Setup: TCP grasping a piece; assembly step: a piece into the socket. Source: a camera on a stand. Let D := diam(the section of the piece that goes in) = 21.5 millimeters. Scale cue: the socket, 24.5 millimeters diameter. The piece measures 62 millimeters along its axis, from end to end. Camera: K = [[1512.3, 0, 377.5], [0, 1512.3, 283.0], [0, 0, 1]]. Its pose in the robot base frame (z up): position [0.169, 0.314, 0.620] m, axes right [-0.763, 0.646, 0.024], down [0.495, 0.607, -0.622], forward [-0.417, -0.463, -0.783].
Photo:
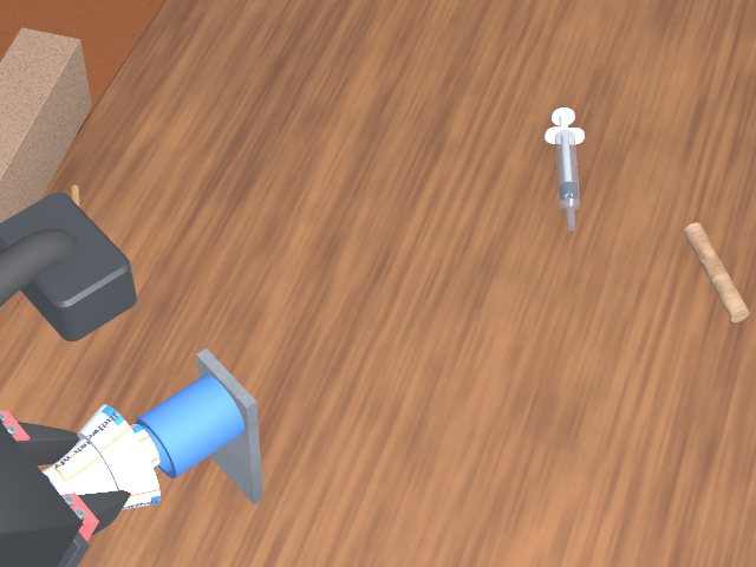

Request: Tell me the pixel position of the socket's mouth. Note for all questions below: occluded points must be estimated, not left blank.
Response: [155, 448]
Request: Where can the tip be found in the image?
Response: [147, 444]
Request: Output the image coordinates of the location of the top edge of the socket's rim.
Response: [139, 425]
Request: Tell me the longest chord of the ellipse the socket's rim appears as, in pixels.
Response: 56
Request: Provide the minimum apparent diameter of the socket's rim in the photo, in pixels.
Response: 14
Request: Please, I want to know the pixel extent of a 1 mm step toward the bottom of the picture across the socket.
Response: 2.3
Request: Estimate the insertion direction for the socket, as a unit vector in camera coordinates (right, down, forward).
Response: [0.76, -0.49, 0.42]
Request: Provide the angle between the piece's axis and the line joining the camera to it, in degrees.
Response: 74
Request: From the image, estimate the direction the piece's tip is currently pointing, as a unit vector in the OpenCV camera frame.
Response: [0.79, -0.43, 0.44]
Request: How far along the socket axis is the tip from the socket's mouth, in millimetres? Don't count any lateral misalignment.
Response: 2.0 mm
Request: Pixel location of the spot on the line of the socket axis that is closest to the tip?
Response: [151, 451]
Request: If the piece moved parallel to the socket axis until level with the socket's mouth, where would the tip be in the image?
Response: [150, 442]
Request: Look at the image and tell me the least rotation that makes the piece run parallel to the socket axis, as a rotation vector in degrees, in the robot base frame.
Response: [0, 3, 2]
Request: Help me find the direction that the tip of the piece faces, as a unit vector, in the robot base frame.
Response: [-1.00, 0.04, -0.05]
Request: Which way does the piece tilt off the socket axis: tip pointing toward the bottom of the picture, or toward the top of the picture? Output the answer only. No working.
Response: Down
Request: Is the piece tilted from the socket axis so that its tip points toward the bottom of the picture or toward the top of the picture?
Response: Down
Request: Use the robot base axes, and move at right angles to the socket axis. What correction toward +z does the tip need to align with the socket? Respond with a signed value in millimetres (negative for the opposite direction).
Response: -1.1
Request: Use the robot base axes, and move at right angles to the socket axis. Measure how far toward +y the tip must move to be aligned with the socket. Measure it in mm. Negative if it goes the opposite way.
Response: 3.3
